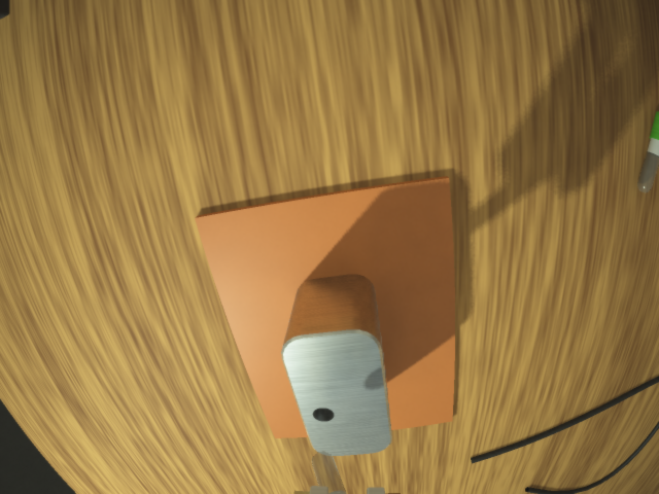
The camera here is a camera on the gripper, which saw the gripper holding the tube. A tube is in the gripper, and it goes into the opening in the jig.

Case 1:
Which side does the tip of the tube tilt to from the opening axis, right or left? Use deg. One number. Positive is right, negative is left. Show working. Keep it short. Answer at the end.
Tip at (320, 453)
10 mm back along its center line: (326, 473)
If it were straight, that would be at (318, 474)
The difference has a component of 8.7 px right
At about 2.74 px/mm, that's 8.7 / 2.74 = 3.2 mm
Its tail end leans asin(3.2 / 10) = 19° that way, so its tip points left
Final answer: -19
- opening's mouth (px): (323, 414)
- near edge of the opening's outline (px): (324, 407)
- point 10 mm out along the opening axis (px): (321, 432)
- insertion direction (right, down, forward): [0.05, -0.38, 0.92]
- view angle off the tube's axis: 56°
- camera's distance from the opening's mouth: 16.3 cm
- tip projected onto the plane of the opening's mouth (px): (323, 416)
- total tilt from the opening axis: 18°
